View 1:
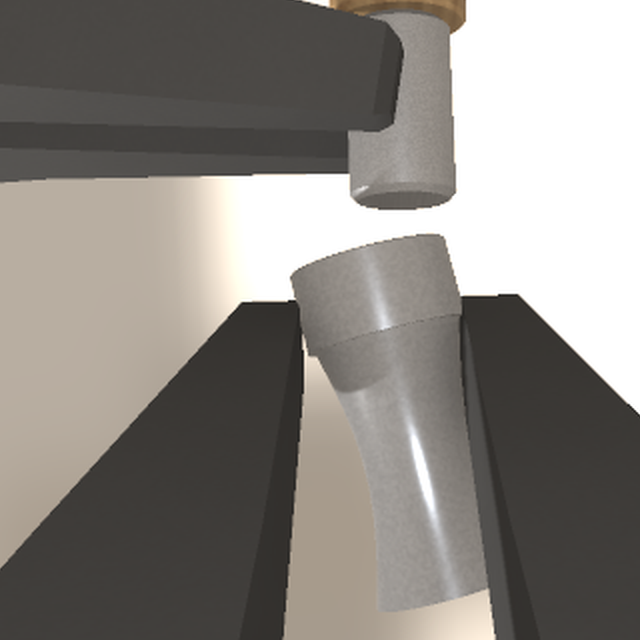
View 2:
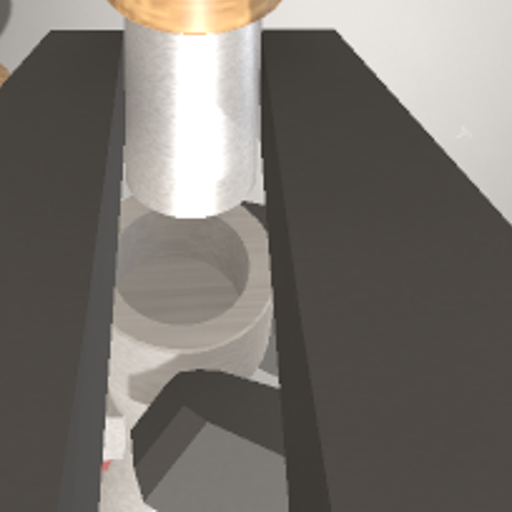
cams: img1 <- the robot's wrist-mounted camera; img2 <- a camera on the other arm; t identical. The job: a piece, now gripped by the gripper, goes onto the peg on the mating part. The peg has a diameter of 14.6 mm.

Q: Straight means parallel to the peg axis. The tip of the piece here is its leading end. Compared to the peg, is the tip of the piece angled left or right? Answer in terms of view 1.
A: Left.
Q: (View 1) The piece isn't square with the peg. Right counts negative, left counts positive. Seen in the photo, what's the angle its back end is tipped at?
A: -13°
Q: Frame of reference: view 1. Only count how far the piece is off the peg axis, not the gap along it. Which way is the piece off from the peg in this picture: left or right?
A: left
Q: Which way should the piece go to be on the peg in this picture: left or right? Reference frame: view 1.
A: right
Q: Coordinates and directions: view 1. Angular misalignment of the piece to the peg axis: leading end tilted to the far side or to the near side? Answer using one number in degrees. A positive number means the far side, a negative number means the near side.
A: -1
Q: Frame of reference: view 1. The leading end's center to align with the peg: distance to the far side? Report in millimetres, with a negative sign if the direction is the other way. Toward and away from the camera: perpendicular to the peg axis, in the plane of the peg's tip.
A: -1.5
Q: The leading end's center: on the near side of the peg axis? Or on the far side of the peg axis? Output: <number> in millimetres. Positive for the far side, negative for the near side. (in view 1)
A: +1.5
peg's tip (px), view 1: [403, 201]
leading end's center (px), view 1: [367, 256]
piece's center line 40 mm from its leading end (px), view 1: [444, 555]
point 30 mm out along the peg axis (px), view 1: [410, 427]
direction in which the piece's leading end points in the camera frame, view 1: [-0.25, -0.94, 0.23]
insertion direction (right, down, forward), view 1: [-0.03, -0.97, 0.26]
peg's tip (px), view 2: [190, 180]
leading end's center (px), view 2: [180, 263]
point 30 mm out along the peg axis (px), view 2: [187, 381]
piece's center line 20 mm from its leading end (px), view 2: [172, 366]
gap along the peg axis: 7.2 mm
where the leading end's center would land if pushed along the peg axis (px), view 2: [181, 212]
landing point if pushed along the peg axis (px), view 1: [366, 204]
